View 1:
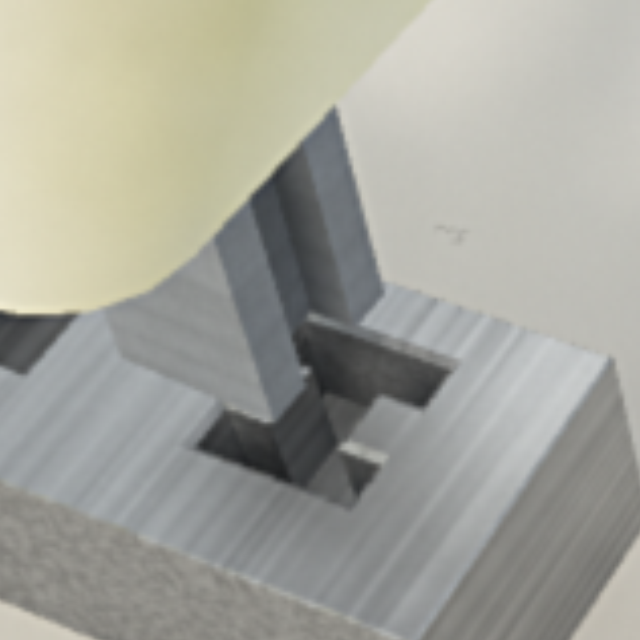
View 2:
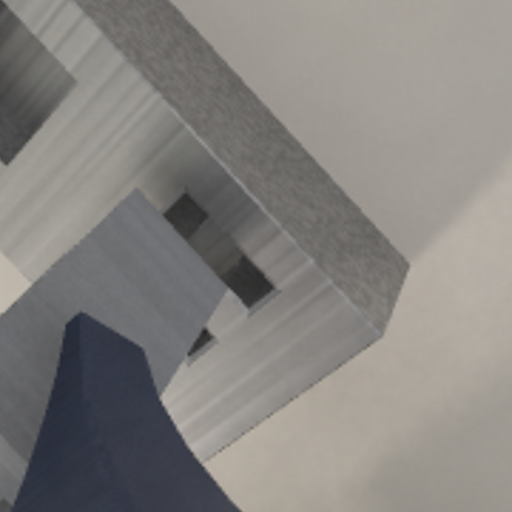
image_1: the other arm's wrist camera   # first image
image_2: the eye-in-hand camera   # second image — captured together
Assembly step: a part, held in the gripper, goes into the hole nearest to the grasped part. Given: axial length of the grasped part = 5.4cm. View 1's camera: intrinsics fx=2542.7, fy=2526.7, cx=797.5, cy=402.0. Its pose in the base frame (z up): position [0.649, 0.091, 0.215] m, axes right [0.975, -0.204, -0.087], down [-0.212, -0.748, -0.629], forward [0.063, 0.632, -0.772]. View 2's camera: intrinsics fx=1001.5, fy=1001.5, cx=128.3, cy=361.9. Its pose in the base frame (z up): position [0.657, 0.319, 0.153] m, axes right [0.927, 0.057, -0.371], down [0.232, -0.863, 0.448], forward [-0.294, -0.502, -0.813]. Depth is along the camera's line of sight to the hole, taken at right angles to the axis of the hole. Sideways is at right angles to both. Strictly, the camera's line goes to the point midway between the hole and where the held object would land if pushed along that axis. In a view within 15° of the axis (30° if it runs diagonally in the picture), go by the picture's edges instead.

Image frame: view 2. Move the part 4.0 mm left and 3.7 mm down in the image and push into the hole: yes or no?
No. That move goes the wrong way. Swing the part's rear end 2° left, pivoting on its tip. Move the part 4.0 mm right and 3.7 mm down in the image. Then slide it straight in.

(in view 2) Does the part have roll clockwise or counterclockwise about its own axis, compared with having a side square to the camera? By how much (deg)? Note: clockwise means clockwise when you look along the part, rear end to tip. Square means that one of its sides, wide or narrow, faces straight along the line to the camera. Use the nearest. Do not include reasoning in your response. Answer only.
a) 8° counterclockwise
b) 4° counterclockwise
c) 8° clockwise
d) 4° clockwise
c
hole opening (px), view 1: (322, 402)
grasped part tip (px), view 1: (256, 333)
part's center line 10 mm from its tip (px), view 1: (233, 263)
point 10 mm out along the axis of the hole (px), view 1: (297, 336)
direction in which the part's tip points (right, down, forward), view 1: [0.05, 0.64, 0.77]
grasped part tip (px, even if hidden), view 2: (140, 273)
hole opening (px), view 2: (186, 280)
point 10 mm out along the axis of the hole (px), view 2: (162, 308)
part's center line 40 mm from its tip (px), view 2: (16, 421)
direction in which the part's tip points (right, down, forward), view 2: [0.33, -0.46, 0.82]
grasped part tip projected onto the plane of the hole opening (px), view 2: (160, 252)
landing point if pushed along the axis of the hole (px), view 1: (276, 386)
